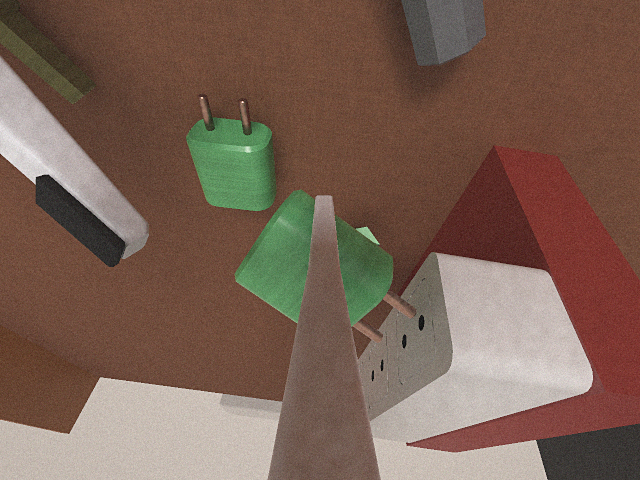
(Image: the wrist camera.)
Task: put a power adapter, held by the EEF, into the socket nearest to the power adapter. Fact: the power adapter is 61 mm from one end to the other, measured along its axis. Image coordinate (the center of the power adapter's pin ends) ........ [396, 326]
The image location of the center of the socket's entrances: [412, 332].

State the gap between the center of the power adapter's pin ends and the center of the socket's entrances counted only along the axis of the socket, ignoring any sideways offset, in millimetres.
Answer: 7.1
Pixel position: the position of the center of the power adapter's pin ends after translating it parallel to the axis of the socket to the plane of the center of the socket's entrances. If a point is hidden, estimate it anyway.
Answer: [414, 329]
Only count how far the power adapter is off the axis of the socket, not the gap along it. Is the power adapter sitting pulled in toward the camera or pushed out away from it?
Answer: Pulled in toward the camera, 2.1 mm.
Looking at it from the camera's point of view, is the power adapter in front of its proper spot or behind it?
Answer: front
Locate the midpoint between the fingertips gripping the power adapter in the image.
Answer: [324, 270]
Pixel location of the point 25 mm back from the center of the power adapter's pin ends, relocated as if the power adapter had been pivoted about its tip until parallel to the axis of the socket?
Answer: [332, 317]
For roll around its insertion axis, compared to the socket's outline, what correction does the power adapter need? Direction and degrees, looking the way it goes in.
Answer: Clockwise 17°
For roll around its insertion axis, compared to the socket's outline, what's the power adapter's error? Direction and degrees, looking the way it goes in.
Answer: Counterclockwise 17°
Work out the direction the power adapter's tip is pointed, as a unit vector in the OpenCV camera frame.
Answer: [0.81, 0.58, 0.09]
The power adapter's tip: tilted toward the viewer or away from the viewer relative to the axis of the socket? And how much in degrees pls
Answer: 12° away
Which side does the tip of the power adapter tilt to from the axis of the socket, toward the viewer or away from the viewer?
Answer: Away
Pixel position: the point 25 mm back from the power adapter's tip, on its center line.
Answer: [344, 290]
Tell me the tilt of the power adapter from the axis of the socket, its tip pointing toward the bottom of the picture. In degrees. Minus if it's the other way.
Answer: 24
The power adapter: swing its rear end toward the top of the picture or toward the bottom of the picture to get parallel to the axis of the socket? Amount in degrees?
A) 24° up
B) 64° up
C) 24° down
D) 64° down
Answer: C
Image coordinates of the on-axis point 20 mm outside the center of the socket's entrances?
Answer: [361, 324]
